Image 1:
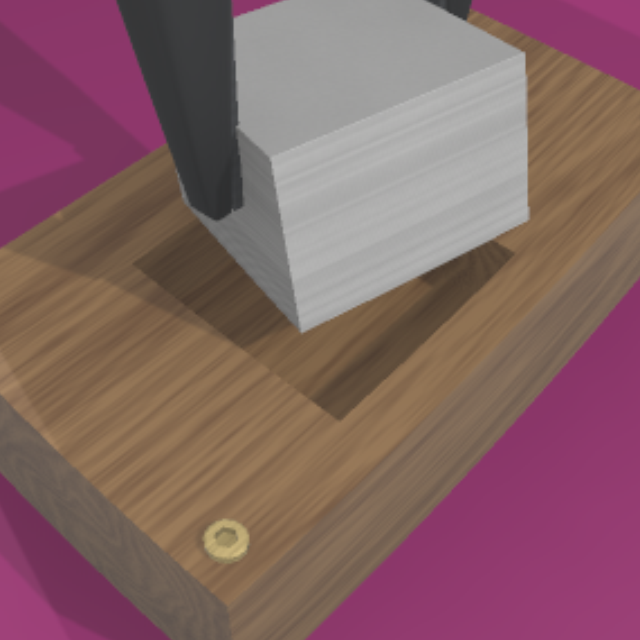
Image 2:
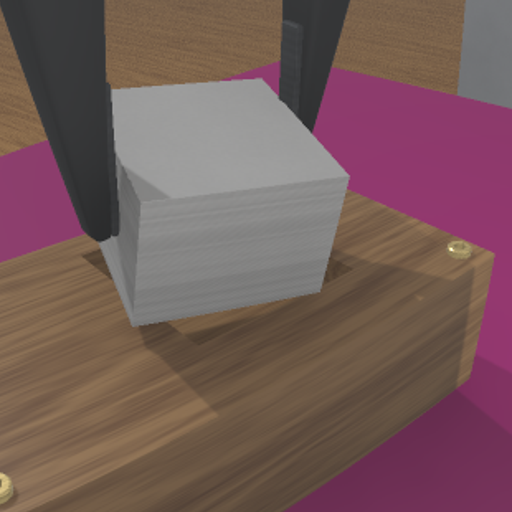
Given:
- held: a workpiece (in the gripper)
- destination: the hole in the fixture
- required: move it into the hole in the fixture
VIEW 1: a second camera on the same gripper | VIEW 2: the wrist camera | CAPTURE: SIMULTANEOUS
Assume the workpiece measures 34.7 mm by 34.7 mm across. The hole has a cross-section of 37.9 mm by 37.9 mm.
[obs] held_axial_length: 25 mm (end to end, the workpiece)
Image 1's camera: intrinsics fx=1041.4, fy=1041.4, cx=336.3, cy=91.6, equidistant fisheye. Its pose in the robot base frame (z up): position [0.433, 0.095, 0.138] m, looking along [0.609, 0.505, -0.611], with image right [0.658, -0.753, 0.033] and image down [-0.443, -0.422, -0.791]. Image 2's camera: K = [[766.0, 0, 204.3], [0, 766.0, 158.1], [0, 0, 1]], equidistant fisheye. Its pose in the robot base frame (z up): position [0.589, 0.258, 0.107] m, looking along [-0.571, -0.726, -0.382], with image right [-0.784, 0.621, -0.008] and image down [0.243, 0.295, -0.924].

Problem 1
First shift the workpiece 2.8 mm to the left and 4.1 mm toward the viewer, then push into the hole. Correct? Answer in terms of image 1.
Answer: No. Tilt the workpiece's top 8 degrees to the right and 8 degrees toward the viewer, pivoting on its bottom. Turn it 17 degrees anticlockwise, as seen from its top. Then make that move, and slide it straight in.

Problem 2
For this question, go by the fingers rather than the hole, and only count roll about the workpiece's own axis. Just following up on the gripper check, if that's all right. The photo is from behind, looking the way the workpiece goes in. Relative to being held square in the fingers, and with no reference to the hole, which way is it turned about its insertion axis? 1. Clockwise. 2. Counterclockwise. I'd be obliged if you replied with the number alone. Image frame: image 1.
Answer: 1

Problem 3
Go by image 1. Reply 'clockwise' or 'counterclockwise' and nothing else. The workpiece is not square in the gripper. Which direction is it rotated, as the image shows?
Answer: clockwise
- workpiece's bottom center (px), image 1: [348, 211]
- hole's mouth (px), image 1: [326, 260]
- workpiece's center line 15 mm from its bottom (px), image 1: [336, 118]
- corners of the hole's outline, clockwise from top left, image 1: [131, 263], [315, 135], [516, 253], [339, 421]
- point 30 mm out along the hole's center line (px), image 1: [332, 87]
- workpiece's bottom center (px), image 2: [195, 247]
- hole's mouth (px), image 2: [215, 263]
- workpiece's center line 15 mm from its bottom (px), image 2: [204, 180]
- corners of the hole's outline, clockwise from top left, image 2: [80, 255], [227, 203], [354, 269], [198, 345]
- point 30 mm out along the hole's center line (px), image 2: [214, 116]
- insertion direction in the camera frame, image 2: [0.01, 0.92, 0.38]
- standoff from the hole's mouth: 5.5 mm
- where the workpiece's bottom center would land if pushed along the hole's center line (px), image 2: [196, 272]
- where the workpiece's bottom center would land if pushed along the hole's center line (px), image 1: [347, 240]
